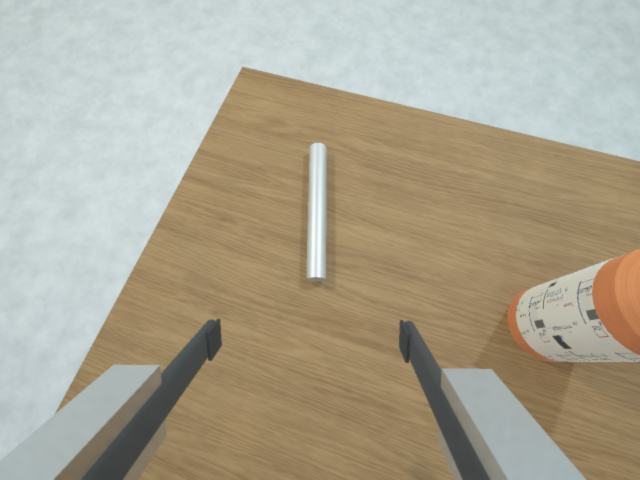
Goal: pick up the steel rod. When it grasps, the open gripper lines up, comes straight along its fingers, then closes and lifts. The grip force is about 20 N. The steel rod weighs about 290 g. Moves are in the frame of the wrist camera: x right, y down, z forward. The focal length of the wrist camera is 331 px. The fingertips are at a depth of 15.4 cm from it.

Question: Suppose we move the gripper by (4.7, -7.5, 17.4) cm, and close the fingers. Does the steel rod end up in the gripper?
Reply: No.
